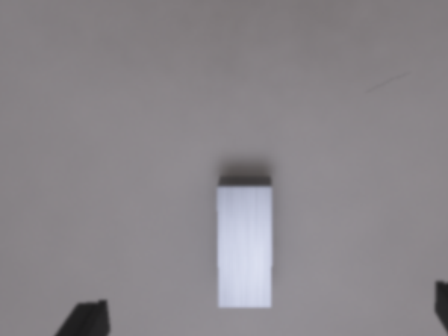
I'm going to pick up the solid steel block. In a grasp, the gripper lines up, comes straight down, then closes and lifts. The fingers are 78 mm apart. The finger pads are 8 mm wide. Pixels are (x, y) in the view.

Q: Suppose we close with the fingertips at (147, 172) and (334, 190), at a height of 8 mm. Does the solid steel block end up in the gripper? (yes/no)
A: yes
